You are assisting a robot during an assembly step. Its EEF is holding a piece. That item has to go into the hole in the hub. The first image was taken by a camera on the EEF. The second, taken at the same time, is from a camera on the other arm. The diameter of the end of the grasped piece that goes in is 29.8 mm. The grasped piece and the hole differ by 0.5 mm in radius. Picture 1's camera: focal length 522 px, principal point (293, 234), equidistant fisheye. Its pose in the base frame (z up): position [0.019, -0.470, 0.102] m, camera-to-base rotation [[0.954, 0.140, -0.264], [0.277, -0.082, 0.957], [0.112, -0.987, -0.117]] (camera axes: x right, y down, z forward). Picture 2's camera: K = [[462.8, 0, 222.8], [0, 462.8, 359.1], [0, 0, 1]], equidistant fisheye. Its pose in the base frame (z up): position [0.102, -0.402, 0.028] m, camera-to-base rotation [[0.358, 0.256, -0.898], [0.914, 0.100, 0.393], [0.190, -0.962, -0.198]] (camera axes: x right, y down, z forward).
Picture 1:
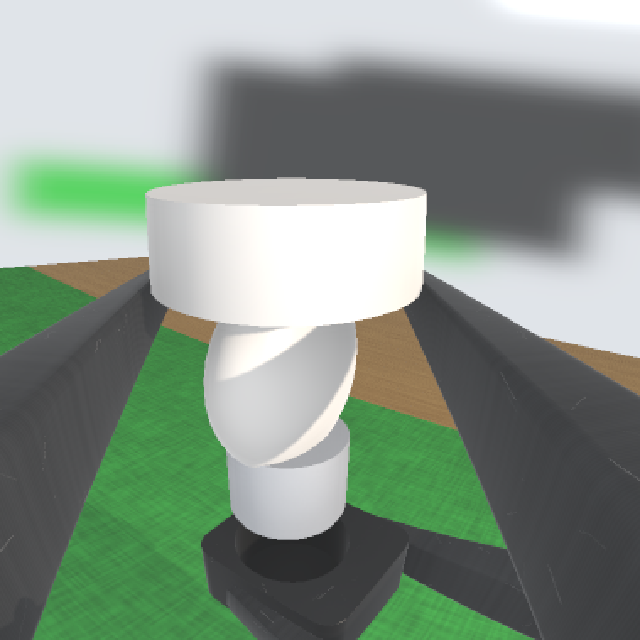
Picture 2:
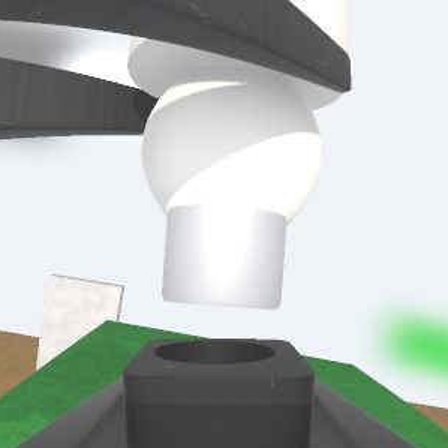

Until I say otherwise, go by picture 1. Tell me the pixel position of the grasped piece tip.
(288, 503)

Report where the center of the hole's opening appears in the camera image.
(291, 538)

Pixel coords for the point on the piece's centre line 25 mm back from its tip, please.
(287, 424)

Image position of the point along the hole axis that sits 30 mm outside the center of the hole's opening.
(292, 456)

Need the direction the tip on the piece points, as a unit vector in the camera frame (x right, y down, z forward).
[0.00, 0.98, 0.18]

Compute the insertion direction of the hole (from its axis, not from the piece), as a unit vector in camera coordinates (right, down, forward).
[0.00, 0.97, 0.26]

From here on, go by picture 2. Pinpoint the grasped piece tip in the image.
(220, 304)

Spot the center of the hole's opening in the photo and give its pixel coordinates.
(214, 350)

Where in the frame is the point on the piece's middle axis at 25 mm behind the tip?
(228, 205)

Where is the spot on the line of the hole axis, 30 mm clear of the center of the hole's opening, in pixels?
(215, 229)

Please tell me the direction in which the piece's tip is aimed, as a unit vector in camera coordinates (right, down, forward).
[-0.07, 0.99, 0.15]

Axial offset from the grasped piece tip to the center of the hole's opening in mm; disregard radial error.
11.4 mm

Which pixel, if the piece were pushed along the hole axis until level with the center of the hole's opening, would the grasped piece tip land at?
(220, 349)

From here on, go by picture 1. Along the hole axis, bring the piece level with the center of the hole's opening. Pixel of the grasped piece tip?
(288, 531)

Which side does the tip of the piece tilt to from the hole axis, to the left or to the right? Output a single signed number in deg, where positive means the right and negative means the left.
0

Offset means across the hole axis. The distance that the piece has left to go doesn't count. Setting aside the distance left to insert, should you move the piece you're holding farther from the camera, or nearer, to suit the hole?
Nearer

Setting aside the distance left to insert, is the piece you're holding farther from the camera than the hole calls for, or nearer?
Farther

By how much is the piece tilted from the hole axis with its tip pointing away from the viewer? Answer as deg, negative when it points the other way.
-5

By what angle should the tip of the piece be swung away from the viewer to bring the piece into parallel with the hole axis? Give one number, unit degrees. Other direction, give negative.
5

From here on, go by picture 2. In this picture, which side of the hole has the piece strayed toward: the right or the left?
It has strayed toward the right.

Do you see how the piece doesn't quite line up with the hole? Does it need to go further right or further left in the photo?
It needs to go further left.
